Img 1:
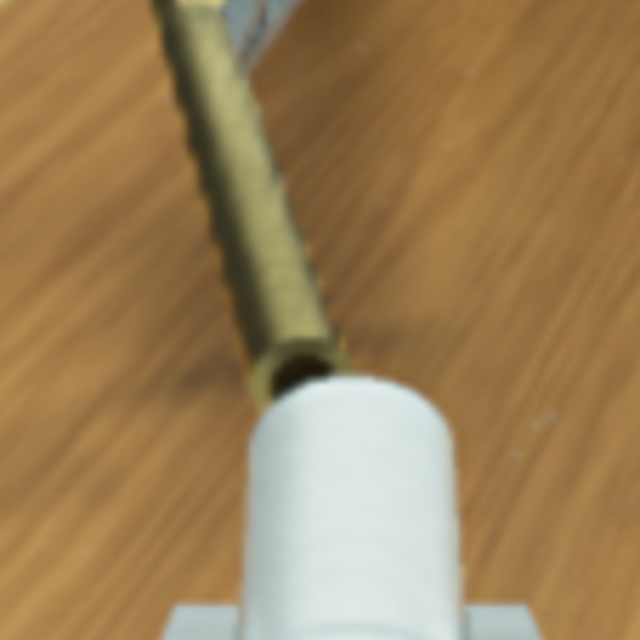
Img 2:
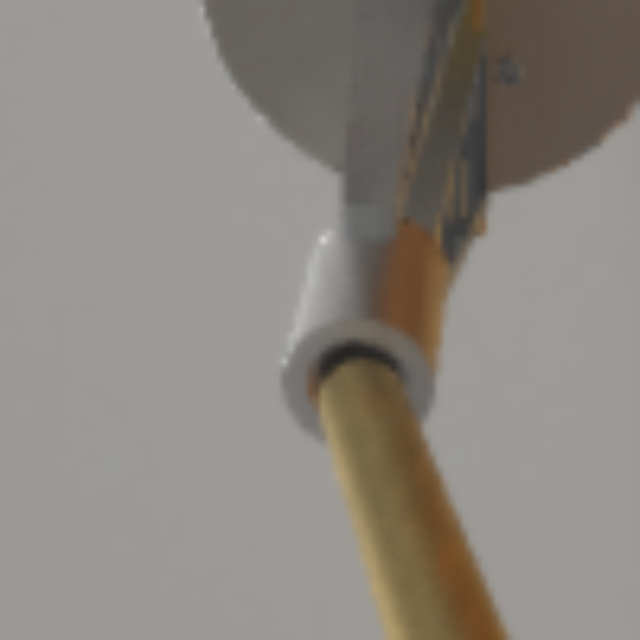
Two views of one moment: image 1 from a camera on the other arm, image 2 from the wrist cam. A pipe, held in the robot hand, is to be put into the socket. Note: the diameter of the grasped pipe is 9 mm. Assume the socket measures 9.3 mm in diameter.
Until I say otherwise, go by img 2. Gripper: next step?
Tilt the pipe's back end 10° left and 12° to the far side, pivoting on its leading end. Shift the pipe 0.7 mm left and 4.3 mm to the far side. Then guide it straight in.
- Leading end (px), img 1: (303, 384)
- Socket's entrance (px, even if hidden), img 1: (351, 457)
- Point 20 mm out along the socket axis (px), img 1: (351, 300)
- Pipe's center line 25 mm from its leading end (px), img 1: (263, 260)
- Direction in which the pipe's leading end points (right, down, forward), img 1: [0.17, 0.29, -0.94]
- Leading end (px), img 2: (362, 401)
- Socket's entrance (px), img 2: (358, 386)
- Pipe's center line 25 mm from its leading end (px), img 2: (393, 490)
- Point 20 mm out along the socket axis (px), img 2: (339, 483)
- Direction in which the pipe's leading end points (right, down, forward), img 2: [-0.20, -0.21, 0.96]
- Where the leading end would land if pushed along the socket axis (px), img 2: (371, 352)
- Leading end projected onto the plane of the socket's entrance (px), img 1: (300, 471)
